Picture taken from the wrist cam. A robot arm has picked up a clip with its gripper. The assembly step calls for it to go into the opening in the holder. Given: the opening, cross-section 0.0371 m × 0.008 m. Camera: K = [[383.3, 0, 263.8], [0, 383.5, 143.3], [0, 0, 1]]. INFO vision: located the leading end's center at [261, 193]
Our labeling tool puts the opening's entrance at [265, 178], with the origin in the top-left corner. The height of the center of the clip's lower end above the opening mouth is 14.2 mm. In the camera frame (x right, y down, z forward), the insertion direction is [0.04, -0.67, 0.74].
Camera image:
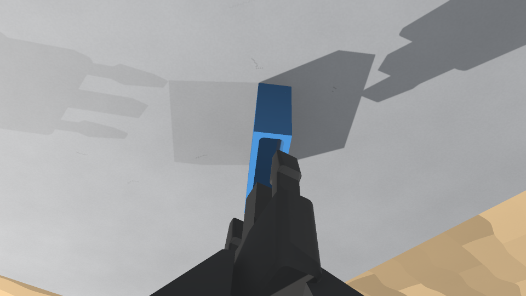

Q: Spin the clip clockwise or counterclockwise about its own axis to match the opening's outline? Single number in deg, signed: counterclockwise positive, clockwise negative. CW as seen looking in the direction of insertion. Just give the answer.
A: 21.5
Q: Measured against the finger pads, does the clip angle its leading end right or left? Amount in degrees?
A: 0.7° right
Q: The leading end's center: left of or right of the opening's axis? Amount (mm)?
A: 1 mm left
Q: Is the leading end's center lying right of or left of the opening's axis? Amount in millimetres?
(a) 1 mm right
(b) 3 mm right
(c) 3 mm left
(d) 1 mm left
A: d
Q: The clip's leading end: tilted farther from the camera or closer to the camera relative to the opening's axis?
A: Farther
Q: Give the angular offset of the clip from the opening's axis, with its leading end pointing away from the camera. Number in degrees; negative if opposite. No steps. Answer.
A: 12.3
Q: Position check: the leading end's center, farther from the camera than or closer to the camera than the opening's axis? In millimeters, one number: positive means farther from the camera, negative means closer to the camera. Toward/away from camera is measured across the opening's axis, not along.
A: -8
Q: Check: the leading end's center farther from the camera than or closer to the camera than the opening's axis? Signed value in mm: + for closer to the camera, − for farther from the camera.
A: 8
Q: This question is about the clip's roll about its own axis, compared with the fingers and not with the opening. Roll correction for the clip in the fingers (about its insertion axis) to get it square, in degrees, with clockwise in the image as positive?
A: -21.6°
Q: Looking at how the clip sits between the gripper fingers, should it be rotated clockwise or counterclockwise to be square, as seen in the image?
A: Counterclockwise
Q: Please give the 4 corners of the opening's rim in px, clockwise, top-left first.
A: [259, 137], [284, 139], [270, 212], [249, 210]
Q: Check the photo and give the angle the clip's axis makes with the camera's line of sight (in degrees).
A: 37.2
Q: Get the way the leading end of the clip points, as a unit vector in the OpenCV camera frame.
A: [0.03, -0.50, 0.87]
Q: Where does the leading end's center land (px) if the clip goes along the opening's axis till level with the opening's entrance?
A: [263, 161]
